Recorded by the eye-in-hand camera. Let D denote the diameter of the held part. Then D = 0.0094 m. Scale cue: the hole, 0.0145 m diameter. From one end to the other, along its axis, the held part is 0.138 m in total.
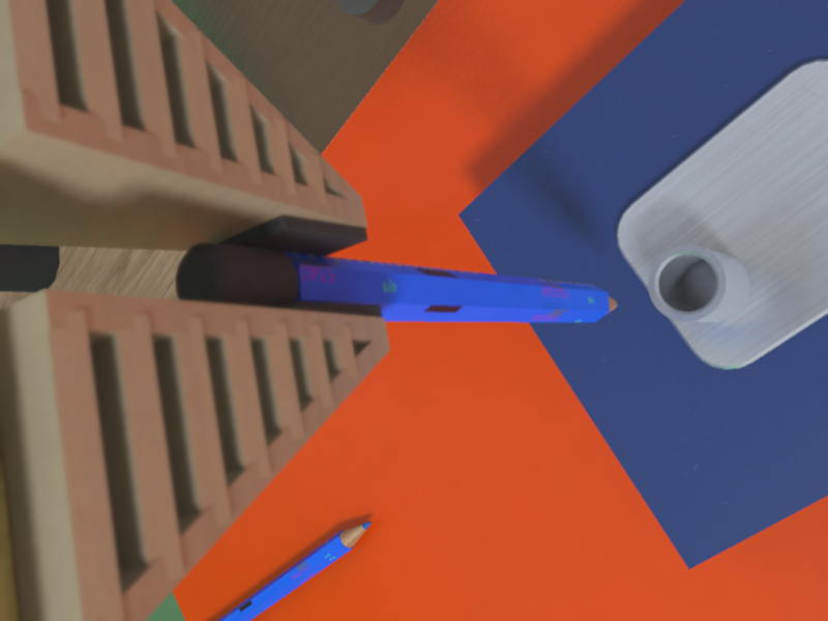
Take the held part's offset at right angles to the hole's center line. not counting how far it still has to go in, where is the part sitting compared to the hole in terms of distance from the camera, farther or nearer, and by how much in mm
farther, 16.6 mm

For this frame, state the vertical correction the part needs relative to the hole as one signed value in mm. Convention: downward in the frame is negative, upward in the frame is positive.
+7.2 mm

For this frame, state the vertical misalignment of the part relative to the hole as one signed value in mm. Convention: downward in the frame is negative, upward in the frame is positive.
-7.2 mm

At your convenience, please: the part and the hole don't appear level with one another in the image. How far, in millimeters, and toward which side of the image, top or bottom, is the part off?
Toward the bottom, 7.2 mm
